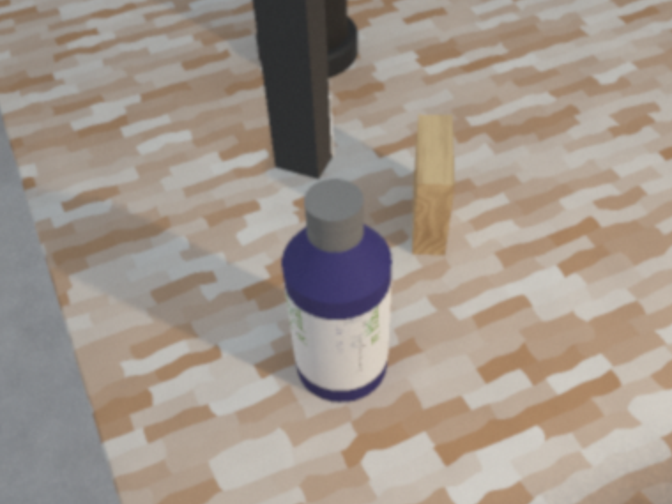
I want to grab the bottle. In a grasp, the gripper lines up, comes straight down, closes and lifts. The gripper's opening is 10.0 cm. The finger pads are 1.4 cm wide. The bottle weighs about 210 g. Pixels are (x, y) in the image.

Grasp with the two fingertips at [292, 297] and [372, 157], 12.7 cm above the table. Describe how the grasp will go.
It's held firmly, and lifts cleanly.
